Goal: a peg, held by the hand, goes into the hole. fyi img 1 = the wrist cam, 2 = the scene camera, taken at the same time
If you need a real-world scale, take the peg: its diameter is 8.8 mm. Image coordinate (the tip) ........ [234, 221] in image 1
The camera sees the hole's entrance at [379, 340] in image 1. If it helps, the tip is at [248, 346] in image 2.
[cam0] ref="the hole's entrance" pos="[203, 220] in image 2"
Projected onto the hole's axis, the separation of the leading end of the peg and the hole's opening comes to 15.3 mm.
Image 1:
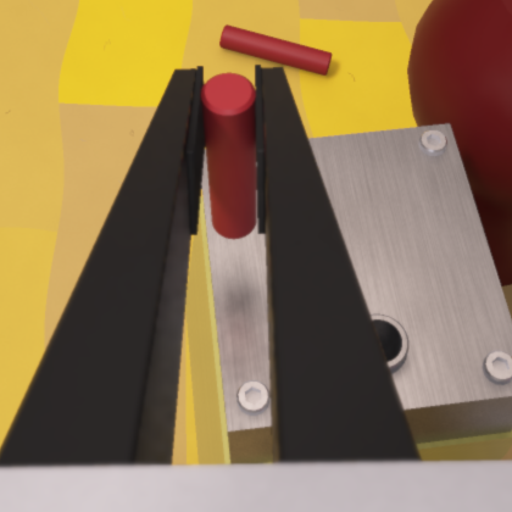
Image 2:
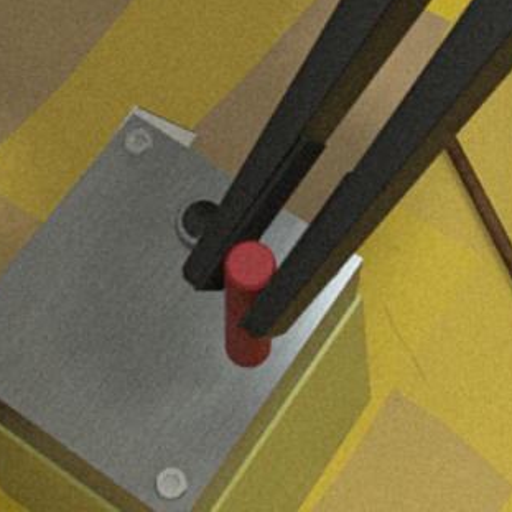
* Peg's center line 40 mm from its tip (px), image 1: [228, 93]
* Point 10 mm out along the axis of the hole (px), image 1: [384, 318]
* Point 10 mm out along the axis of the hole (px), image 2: [203, 200]
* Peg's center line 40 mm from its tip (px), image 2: [250, 265]
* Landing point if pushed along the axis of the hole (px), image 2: [247, 373]
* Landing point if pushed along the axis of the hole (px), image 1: [236, 258]
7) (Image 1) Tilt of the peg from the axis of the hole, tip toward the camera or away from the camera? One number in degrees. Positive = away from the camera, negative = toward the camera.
0
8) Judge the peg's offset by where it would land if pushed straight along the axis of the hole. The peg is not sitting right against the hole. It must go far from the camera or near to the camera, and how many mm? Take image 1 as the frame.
Near to the camera, by 15 mm.
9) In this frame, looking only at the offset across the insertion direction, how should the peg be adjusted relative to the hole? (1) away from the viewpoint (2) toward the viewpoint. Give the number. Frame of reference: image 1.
2
